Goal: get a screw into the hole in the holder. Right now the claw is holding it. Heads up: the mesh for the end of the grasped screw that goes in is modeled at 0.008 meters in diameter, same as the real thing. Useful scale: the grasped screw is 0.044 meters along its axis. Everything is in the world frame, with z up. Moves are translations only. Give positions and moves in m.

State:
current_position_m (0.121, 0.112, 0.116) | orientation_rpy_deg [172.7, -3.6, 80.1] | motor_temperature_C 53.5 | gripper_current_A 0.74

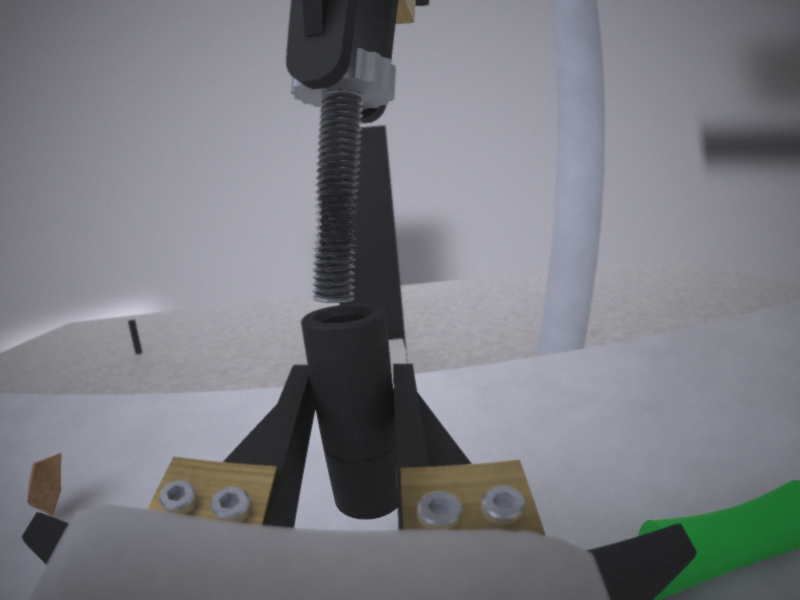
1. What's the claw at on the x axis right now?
0.121 m
